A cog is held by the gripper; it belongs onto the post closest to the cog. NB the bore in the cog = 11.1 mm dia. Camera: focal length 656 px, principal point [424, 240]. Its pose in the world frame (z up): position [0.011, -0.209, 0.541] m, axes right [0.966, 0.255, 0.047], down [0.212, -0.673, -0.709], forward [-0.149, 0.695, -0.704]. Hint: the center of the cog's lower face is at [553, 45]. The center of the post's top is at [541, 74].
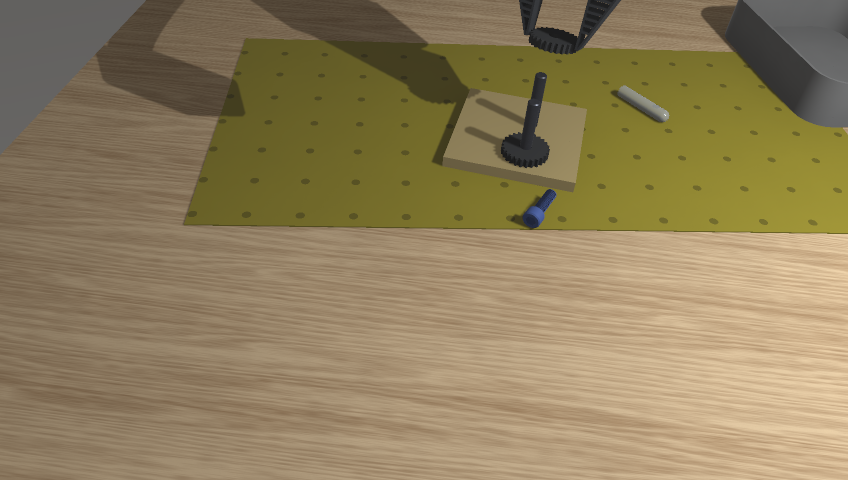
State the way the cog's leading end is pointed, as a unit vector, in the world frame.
[-0.05, -0.17, -0.98]
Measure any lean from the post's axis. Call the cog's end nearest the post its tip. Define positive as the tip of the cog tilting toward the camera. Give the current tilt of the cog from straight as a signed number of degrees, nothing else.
9.5
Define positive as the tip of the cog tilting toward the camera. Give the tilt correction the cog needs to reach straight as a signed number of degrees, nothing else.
-9.5
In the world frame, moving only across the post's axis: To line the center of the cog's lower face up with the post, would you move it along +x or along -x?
-x
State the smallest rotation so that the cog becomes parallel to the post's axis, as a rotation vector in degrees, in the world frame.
[10, -3, 0]
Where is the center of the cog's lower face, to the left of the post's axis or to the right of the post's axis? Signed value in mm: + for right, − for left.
4.9
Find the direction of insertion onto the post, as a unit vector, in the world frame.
[0.00, 0.00, -1.00]
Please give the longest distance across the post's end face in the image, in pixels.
10
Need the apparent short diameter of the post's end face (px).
5
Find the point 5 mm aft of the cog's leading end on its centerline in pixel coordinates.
[554, 39]
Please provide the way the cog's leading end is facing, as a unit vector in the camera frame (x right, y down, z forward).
[-0.14, 0.80, 0.58]
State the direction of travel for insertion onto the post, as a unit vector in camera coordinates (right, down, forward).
[-0.05, 0.71, 0.70]
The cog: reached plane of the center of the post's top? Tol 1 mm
no
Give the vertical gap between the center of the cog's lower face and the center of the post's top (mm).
30.1
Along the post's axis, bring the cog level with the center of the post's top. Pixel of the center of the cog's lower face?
[546, 76]
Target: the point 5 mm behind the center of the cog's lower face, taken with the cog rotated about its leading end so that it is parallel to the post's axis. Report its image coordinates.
[554, 39]
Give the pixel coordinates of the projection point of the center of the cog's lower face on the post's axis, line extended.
[547, 43]
